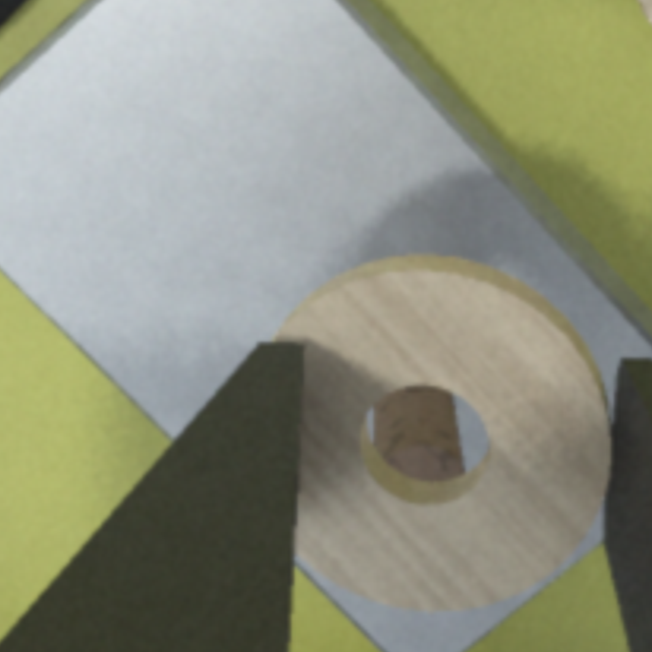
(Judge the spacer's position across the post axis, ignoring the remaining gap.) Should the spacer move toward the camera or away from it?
away
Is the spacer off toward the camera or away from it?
toward
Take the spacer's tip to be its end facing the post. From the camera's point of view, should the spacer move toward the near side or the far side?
Toward the far side.
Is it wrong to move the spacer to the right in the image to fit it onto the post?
Yes
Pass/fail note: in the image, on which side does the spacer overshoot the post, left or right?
Right
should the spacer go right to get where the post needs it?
no
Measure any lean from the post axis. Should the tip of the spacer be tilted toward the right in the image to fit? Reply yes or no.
no
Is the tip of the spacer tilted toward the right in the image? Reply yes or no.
yes
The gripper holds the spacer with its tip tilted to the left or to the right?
The tip is tilted to the right.
